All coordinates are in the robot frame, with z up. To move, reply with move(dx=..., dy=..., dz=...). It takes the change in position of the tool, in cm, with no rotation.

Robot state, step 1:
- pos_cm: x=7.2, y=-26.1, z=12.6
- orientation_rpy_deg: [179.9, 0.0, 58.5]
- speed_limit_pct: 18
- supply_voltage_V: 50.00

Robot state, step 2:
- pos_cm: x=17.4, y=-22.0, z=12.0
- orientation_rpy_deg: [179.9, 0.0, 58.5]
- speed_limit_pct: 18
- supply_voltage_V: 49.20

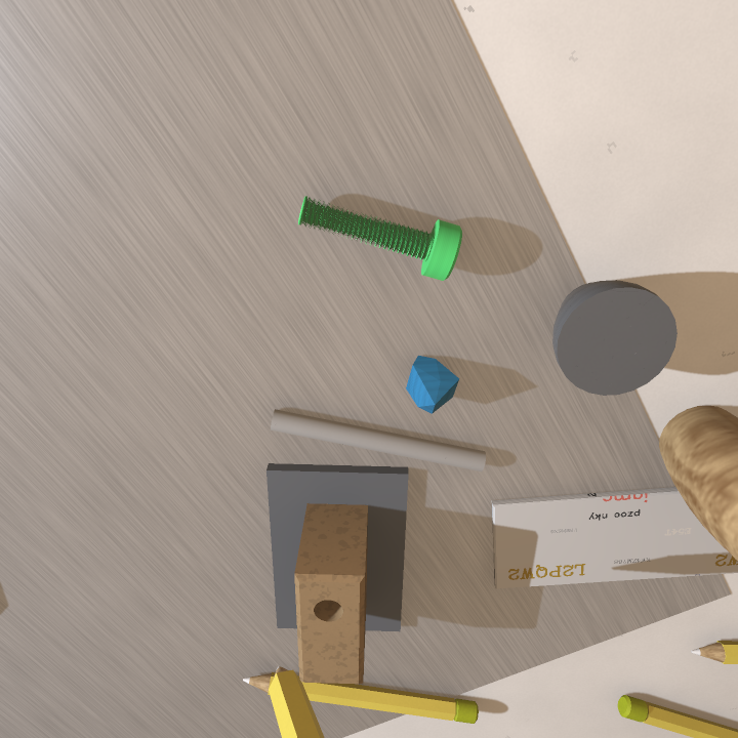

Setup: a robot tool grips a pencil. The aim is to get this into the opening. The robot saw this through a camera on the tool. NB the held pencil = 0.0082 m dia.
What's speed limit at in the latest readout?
18%

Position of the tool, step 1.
x=7.2, y=-26.1, z=12.6
